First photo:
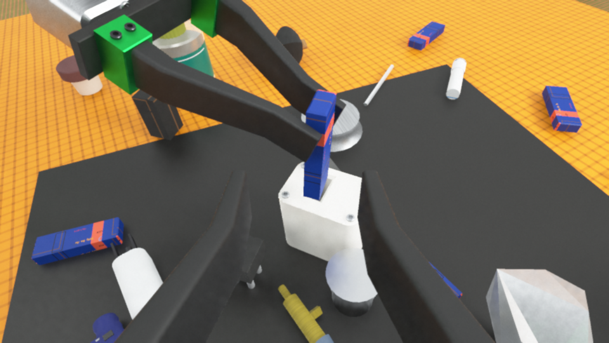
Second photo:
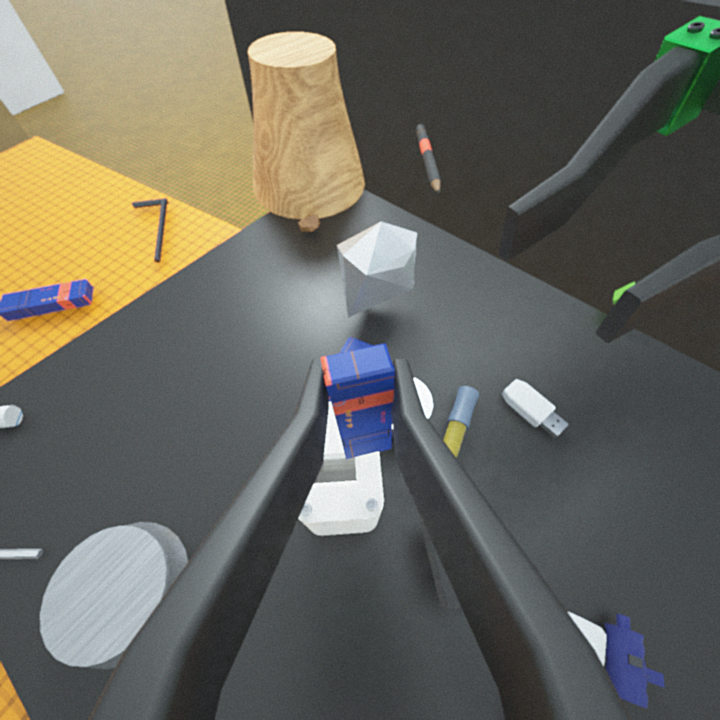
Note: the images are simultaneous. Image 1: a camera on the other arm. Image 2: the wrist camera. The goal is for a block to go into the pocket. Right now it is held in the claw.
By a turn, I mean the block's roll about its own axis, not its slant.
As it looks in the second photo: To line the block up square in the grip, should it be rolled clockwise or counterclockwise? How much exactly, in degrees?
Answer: 13 degrees clockwise

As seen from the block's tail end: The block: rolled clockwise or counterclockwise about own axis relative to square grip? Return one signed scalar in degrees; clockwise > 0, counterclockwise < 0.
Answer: -13

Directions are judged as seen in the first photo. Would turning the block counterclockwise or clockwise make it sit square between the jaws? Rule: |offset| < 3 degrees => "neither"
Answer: clockwise
